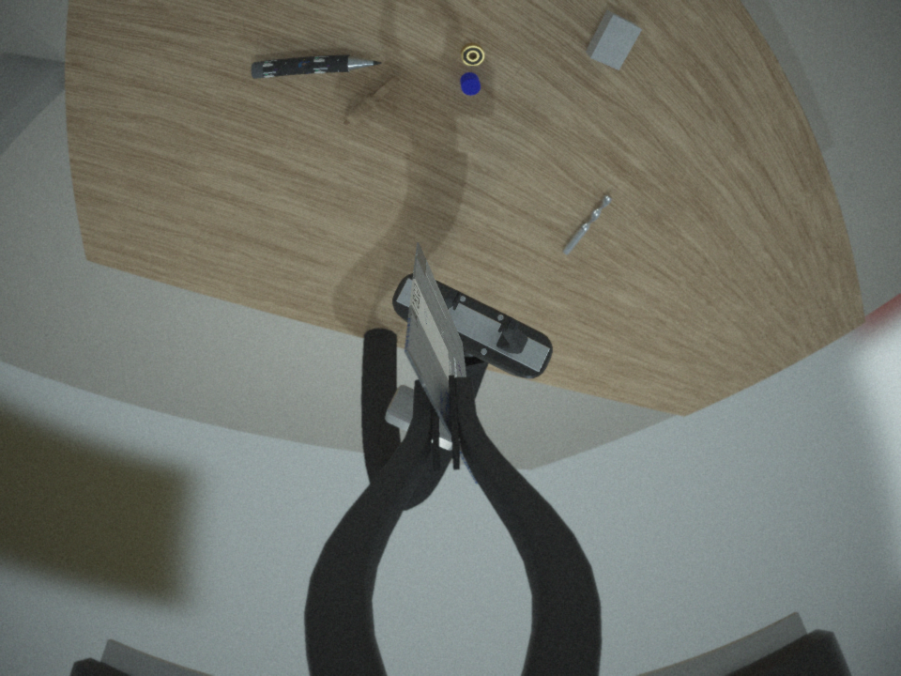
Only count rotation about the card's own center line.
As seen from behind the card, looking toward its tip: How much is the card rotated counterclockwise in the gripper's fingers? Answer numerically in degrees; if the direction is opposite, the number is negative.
19.6
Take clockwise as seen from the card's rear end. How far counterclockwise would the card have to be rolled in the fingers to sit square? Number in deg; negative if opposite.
-19.6
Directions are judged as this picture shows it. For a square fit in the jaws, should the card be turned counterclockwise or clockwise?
clockwise
